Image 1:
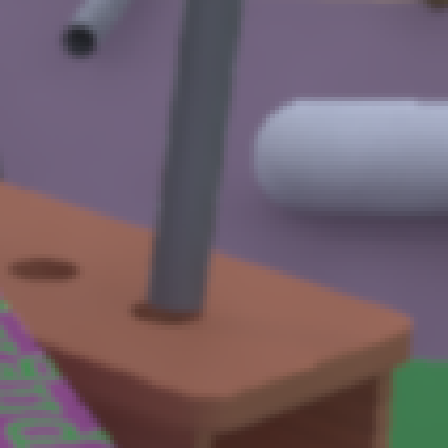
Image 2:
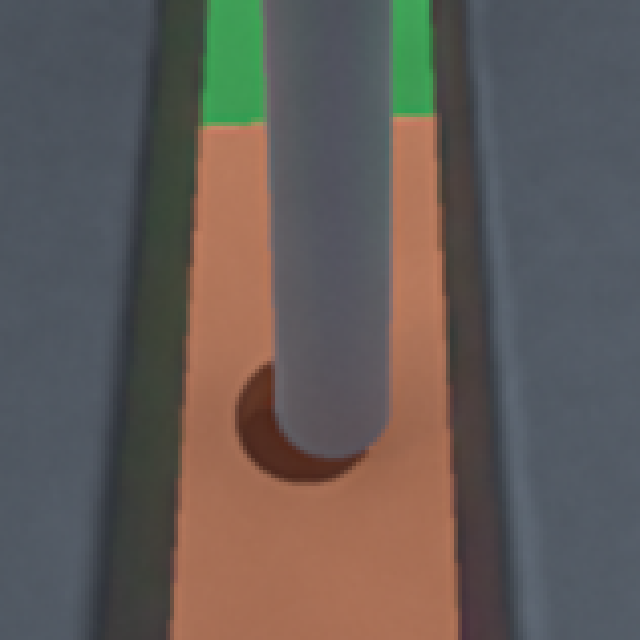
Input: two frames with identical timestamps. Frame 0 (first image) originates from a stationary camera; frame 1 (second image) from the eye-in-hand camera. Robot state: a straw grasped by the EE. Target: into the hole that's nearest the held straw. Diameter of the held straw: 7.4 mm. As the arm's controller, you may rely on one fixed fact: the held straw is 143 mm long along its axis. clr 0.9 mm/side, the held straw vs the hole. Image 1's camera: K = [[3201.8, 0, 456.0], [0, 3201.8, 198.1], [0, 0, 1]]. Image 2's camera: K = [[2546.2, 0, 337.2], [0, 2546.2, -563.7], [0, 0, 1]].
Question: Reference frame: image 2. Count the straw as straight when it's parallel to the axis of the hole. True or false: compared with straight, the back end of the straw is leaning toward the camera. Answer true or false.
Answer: false
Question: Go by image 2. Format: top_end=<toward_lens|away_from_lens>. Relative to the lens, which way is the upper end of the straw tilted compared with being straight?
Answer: top_end=away_from_lens
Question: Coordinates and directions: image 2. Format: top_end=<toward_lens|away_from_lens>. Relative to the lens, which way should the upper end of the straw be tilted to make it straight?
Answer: top_end=toward_lens
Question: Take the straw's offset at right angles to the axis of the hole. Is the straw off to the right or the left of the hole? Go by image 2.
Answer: It's off to the right.
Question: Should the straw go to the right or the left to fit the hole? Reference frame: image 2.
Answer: It should go to the left.
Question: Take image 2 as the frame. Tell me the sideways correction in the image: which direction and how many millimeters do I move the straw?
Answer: Left, 2 mm
